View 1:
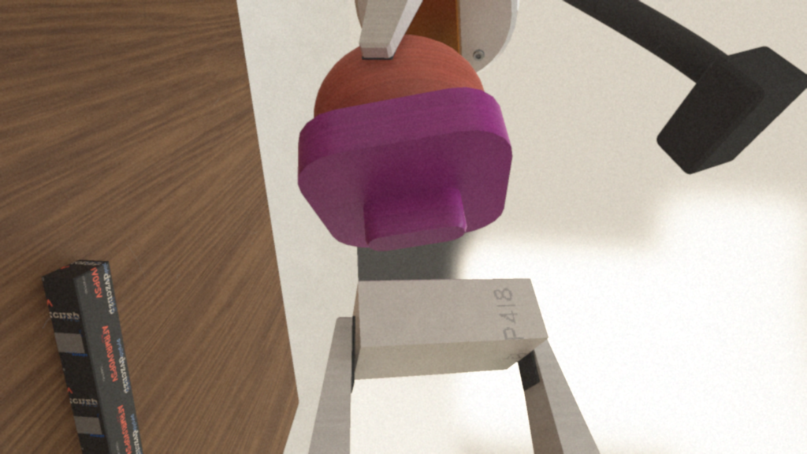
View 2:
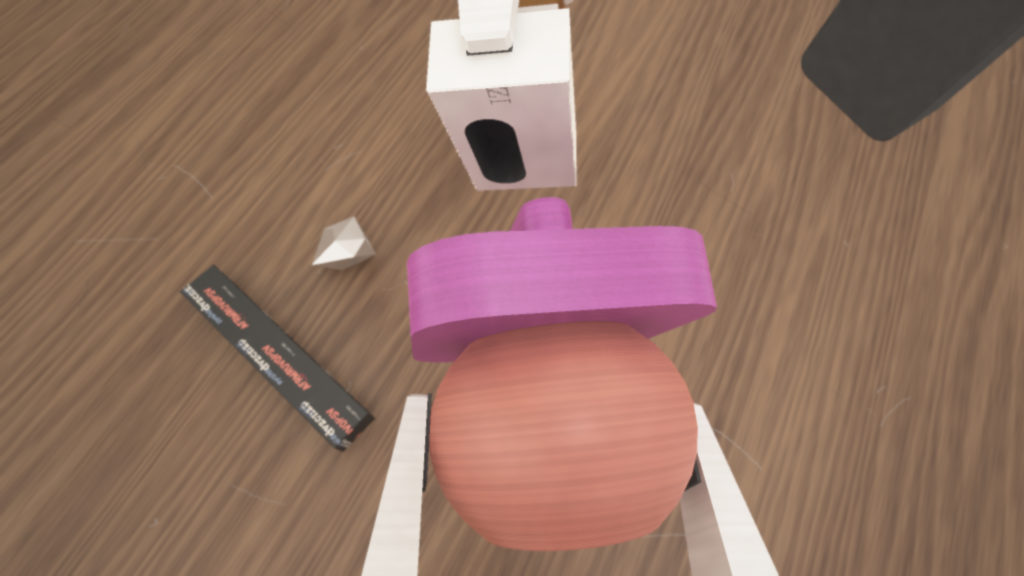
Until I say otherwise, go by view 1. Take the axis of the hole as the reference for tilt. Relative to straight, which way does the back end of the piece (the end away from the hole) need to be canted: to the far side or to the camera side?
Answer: Far side
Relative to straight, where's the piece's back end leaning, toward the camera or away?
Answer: It's leaning toward the camera.
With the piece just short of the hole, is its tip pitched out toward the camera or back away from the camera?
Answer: Back away from the camera
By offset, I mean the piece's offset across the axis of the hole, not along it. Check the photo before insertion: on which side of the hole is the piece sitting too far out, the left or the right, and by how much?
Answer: The right, 2 mm
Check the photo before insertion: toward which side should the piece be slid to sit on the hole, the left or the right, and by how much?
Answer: The left, 2 mm
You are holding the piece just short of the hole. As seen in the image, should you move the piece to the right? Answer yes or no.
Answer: No
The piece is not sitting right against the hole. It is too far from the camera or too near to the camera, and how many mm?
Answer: Too near to the camera, by 9 mm.
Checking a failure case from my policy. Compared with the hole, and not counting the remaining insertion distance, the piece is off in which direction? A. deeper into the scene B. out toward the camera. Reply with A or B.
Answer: B
